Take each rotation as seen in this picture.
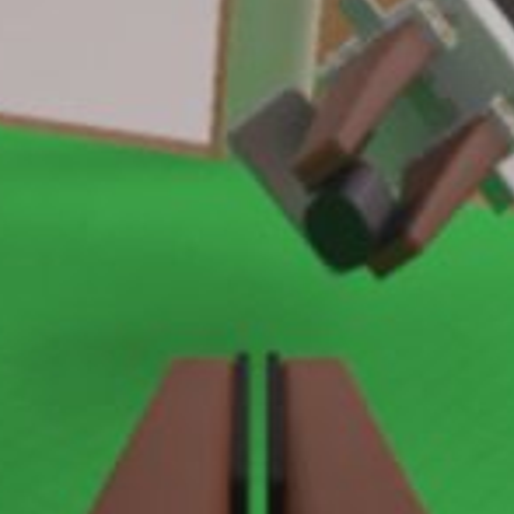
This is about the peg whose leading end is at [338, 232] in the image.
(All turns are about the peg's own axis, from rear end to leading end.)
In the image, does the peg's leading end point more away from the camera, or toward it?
toward

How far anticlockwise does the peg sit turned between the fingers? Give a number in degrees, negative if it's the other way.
-8

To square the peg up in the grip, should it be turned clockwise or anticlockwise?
anticlockwise
